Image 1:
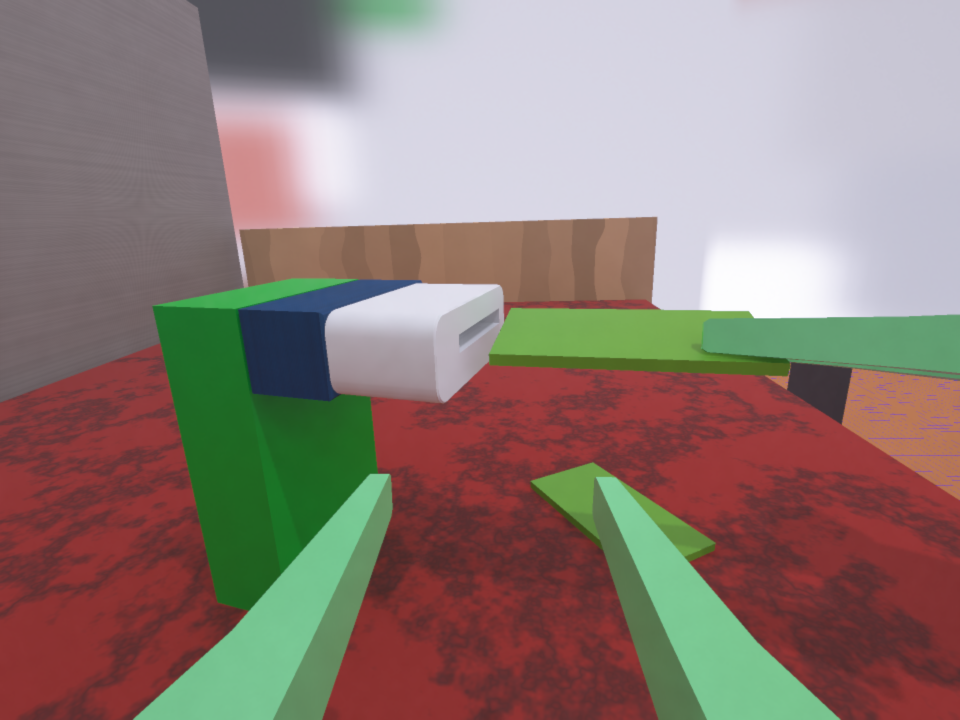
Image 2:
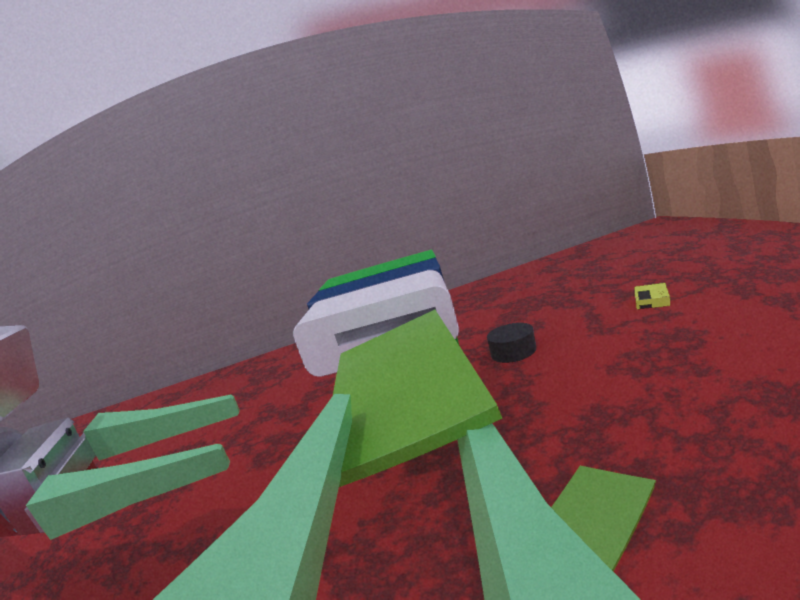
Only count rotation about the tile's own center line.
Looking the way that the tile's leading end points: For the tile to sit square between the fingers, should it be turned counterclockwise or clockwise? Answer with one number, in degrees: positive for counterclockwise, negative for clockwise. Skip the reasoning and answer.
-25.1
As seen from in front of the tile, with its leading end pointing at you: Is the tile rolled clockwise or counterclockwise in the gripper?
clockwise
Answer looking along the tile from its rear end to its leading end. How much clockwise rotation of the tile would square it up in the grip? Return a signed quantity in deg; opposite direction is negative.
+25.1
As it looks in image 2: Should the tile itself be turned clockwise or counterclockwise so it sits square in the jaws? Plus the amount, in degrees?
clockwise, 25.1°
